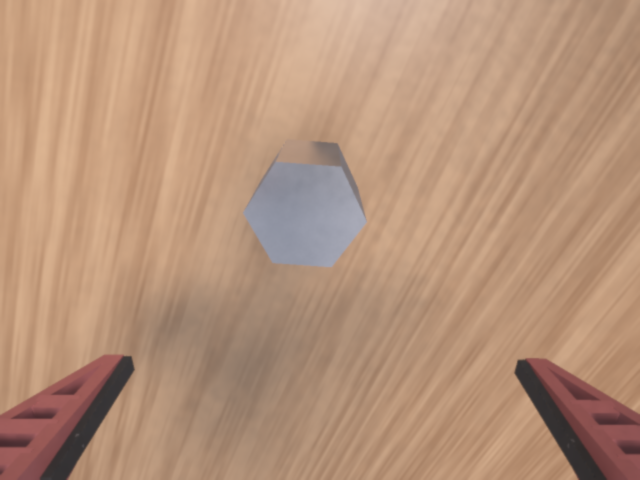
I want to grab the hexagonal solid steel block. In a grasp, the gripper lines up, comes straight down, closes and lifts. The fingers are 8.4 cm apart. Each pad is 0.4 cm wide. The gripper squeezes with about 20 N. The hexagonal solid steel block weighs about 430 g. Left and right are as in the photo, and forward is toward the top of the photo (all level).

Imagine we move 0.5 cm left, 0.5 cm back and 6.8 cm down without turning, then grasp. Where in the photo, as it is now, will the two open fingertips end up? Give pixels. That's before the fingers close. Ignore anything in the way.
[201, 249] and [420, 250]

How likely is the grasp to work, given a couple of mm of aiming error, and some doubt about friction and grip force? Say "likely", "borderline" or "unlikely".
borderline

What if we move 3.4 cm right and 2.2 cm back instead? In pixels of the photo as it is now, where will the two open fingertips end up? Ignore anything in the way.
[290, 434] and [638, 438]
